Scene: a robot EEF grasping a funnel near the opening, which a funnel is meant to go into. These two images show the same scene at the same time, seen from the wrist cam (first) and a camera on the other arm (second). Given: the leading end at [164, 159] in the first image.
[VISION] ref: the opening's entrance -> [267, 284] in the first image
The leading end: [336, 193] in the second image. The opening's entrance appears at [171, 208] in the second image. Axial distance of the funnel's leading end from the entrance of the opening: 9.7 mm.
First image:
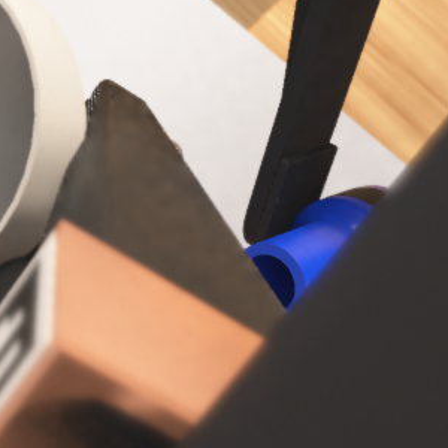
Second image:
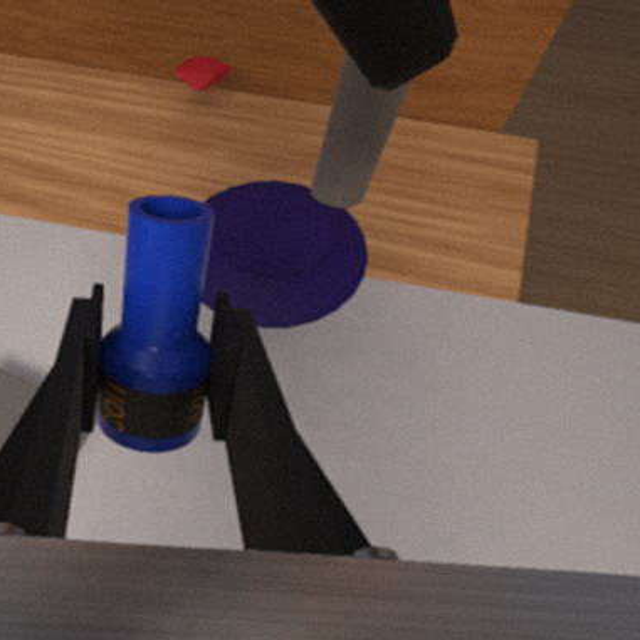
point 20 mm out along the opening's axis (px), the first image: [211, 308]
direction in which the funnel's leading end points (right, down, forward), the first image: [0.55, 0.08, 0.83]
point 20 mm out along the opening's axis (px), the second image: [184, 89]
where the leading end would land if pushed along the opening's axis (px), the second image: [321, 252]
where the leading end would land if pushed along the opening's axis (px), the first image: [192, 153]

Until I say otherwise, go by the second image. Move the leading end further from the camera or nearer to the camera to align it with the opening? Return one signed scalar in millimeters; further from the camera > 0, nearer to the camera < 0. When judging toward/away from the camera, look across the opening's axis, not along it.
11.6

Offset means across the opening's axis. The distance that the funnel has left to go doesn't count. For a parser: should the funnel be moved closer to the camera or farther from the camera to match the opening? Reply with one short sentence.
It should be moved farther from the camera.

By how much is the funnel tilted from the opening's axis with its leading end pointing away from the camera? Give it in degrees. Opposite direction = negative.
12.7

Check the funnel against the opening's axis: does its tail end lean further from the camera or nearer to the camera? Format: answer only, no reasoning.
nearer

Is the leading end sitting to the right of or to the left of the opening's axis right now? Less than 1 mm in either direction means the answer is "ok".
right

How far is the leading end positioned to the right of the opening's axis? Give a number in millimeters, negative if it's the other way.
26.7

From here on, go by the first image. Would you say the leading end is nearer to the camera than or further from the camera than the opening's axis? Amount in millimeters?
further, 6.9 mm

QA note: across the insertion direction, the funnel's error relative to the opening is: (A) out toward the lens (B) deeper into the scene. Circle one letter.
B

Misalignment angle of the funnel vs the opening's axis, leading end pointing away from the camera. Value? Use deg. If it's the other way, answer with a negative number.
9.3

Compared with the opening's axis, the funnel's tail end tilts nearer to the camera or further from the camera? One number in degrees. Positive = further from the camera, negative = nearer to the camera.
-9.3

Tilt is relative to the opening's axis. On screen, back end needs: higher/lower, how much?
Lower, 8.9°
